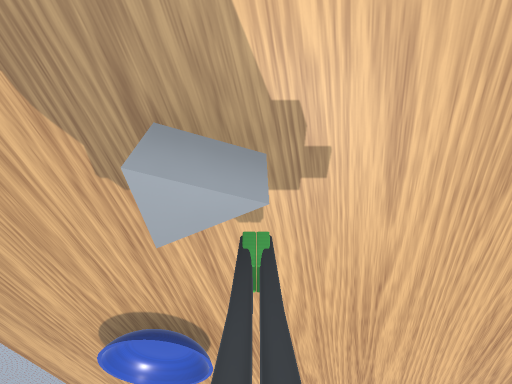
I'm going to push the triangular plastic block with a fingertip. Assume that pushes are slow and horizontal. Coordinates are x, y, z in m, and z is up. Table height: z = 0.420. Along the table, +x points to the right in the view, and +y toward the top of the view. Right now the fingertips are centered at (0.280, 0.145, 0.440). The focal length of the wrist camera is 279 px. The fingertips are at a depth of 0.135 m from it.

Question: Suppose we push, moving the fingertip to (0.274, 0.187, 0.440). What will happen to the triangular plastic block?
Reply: It slides, and turns counterclockwise by about 40° (seen from above).

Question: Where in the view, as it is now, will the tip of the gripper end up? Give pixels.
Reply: (239, 171)

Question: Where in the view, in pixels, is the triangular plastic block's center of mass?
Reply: (191, 181)

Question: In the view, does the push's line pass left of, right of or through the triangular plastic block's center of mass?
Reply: Right of it
